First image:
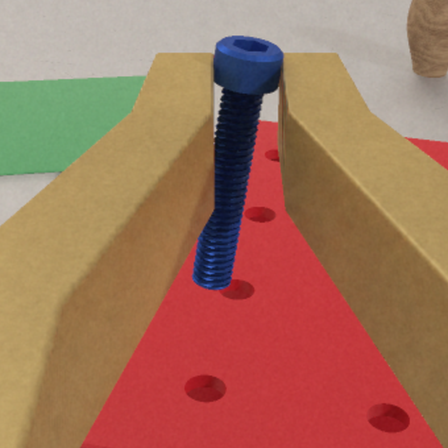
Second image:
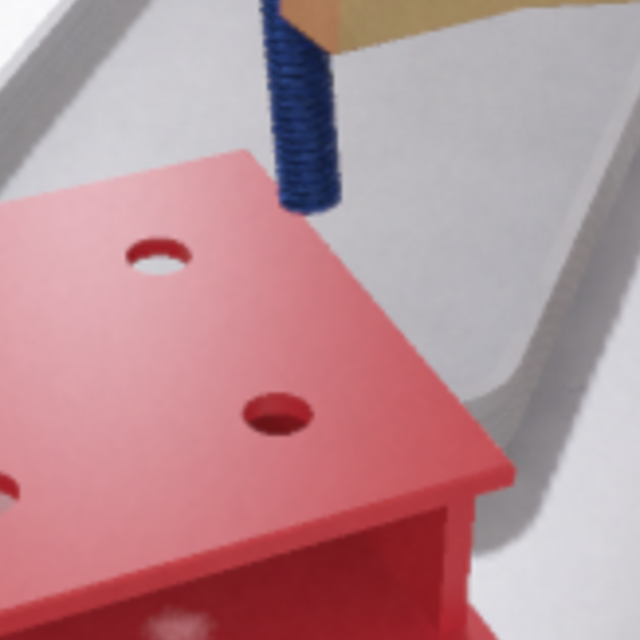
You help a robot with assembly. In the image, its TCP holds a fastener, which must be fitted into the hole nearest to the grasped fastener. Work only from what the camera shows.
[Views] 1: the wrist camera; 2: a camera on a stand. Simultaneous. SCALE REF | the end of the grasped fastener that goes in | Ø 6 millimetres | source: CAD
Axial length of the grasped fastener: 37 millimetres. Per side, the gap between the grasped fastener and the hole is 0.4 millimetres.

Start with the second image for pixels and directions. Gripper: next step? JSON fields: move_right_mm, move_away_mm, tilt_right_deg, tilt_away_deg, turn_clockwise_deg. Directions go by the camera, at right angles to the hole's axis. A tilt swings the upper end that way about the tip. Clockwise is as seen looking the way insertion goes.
{"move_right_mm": -2.6, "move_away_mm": -2.0, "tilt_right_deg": 5, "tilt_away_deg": -4, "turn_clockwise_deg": 0}
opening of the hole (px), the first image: (205, 388)
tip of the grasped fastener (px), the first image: (211, 280)
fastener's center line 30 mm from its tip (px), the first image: (242, 92)
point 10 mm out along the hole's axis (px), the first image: (207, 337)
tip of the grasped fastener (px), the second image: (310, 200)
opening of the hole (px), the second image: (277, 414)
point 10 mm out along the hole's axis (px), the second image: (278, 327)
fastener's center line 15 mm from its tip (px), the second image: (297, 48)
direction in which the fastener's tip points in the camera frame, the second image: [0.04, 0.84, 0.55]
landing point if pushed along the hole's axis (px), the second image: (305, 402)
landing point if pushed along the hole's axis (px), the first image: (205, 401)
